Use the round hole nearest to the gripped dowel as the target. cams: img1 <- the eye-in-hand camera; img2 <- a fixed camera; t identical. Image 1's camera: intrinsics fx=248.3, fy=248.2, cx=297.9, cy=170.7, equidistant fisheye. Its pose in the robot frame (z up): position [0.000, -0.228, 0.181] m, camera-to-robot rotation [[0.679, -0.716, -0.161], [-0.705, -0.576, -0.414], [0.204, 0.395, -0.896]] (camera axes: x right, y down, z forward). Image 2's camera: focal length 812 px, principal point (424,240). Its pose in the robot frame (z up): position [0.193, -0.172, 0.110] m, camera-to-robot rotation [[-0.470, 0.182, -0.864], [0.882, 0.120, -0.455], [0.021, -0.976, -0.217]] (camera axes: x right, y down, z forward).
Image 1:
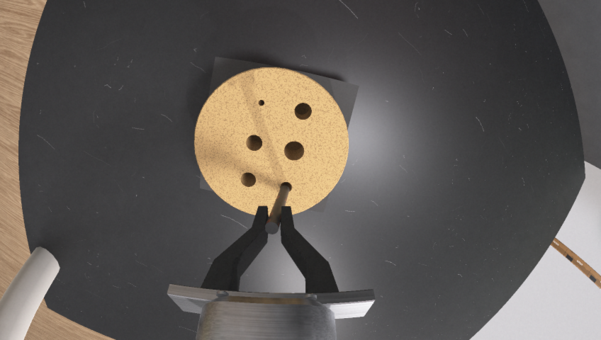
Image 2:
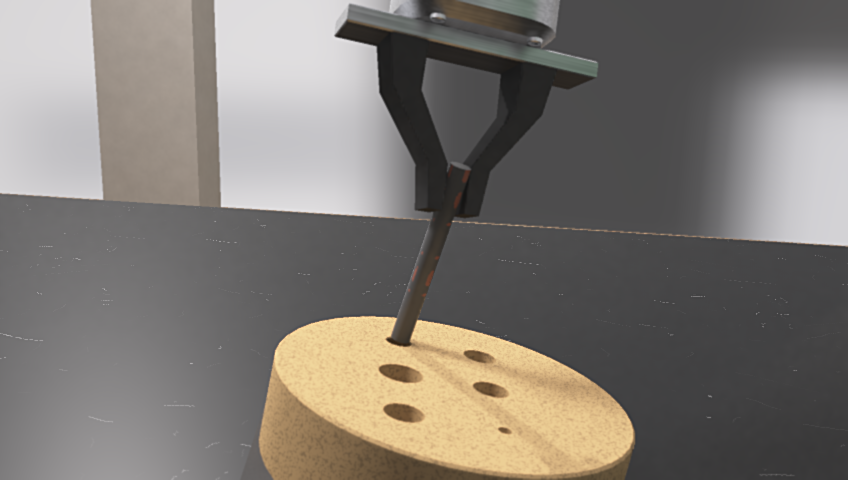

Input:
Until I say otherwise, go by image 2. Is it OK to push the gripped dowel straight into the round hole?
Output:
Not yet. Tilt the gripped dowel's back end 6° to the left and 6° away from the viewer, pivoting on its tip. Move the gripped dowel 2 mm toward the viewer. Then guide it straight in.
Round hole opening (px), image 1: (286,187)
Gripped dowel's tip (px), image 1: (284,189)
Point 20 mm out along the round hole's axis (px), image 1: (285,199)
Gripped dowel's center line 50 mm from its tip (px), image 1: (275,215)
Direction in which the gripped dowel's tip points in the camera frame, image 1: [0.05, -0.23, 0.97]
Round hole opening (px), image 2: (398,341)
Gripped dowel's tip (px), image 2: (400,338)
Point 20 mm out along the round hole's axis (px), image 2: (410,288)
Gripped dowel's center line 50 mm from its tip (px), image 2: (444,211)
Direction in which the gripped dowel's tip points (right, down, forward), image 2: [-0.31, 0.90, 0.31]
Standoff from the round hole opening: 1 mm
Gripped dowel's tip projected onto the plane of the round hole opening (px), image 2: (400,339)
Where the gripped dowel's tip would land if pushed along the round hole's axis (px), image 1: (284,189)
